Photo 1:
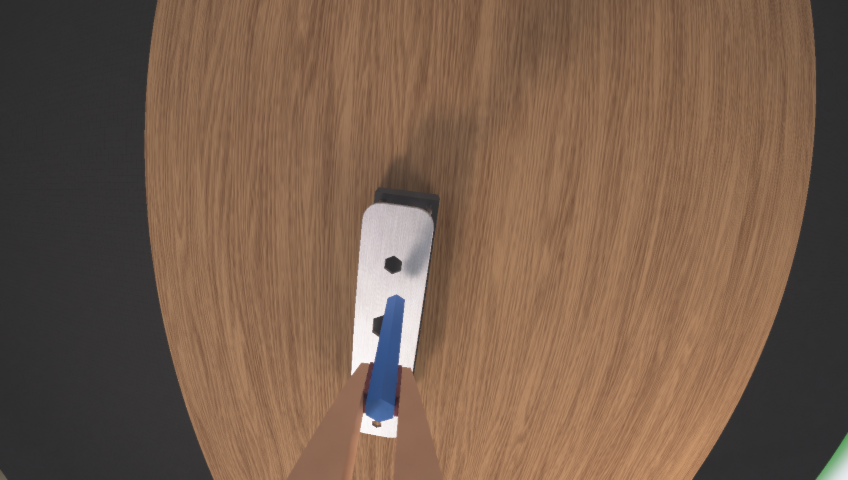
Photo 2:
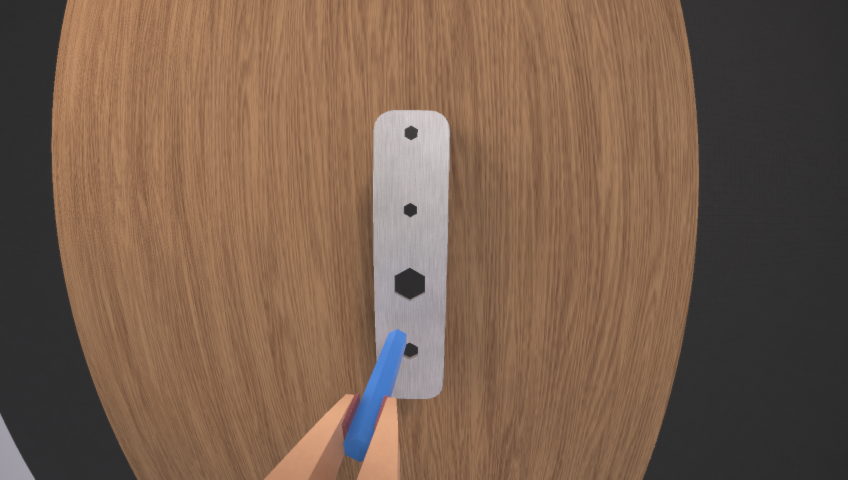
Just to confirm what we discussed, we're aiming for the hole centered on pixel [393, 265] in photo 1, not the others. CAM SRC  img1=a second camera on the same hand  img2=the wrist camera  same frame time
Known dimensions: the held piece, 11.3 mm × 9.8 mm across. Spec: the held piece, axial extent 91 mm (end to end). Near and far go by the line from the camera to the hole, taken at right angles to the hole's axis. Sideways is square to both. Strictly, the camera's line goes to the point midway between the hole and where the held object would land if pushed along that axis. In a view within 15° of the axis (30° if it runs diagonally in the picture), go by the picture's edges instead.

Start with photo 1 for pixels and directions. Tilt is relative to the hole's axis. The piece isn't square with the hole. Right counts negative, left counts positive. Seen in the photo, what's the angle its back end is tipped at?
-4°

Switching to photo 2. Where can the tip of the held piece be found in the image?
[397, 338]

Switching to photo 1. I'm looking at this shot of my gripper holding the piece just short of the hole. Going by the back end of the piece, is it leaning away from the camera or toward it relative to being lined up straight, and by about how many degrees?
Toward the camera, 2°

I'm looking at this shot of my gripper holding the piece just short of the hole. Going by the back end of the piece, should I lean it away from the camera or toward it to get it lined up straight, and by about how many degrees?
Away from the camera, 2°

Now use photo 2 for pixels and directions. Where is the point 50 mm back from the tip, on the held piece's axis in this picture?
[380, 387]

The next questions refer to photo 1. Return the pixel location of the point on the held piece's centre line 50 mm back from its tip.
[388, 350]

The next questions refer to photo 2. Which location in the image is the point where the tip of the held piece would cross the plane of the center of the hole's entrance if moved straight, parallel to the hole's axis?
[399, 326]

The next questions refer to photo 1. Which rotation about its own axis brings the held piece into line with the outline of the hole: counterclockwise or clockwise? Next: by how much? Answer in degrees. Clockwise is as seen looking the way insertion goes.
Clockwise, 2°

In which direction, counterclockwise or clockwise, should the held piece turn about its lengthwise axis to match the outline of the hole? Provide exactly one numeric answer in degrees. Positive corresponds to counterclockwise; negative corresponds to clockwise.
-2

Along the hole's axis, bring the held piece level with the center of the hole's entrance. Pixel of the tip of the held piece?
[399, 292]

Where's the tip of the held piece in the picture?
[395, 303]

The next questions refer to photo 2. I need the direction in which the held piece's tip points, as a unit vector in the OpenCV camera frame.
[0.08, -0.18, 0.98]

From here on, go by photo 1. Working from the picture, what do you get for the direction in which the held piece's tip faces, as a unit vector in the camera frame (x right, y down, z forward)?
[-0.01, -0.25, 0.97]

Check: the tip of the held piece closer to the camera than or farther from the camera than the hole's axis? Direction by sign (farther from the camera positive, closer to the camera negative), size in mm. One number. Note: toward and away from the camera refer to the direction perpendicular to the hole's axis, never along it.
+14.2

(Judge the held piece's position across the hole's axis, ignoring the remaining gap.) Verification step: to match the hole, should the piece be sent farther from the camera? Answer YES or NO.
NO

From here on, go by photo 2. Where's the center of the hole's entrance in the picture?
[409, 351]

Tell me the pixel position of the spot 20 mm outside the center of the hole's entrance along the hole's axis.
[408, 367]
